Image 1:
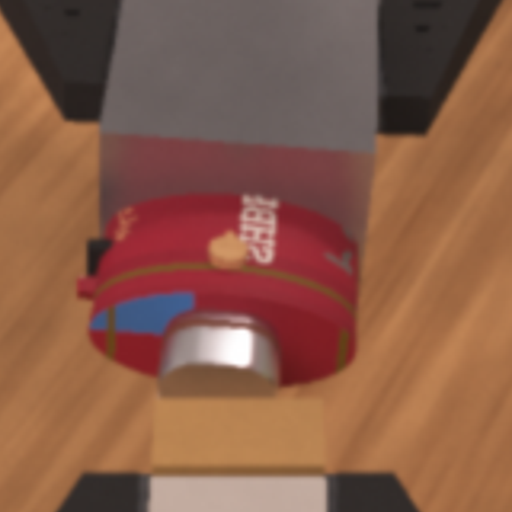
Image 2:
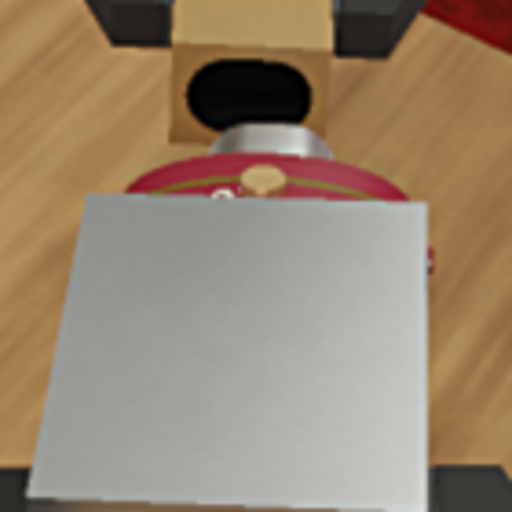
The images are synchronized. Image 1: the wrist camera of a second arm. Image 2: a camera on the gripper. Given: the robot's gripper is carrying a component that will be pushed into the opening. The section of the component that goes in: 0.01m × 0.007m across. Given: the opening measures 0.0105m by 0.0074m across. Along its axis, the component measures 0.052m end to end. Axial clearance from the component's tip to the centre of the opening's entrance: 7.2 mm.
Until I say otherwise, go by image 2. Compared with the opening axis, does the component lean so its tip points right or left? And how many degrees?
3° right

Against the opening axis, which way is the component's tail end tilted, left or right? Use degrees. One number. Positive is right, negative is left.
-3

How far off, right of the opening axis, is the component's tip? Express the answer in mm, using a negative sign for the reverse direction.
2

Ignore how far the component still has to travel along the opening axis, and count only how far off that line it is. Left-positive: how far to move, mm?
2 mm

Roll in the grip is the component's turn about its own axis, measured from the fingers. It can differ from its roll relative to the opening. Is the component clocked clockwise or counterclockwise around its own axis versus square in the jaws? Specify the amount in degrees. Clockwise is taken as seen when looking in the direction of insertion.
0°

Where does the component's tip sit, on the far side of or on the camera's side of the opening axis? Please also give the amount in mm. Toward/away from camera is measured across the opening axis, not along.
1 mm to the far side

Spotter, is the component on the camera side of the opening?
No
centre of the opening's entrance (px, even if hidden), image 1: [239, 445]
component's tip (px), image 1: [217, 394]
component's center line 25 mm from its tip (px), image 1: [234, 211]
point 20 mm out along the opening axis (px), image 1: [240, 288]
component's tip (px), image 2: [271, 160]
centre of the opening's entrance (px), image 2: [249, 97]
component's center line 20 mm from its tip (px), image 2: [256, 315]
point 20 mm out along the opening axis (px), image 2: [246, 247]
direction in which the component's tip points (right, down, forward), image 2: [0.07, -0.67, 0.74]
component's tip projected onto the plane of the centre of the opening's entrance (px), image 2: [271, 108]
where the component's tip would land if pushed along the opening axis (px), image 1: [215, 454]

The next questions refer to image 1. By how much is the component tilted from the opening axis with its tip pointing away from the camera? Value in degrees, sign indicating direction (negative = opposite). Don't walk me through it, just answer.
1

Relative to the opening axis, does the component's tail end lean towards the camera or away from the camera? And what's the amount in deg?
1° towards
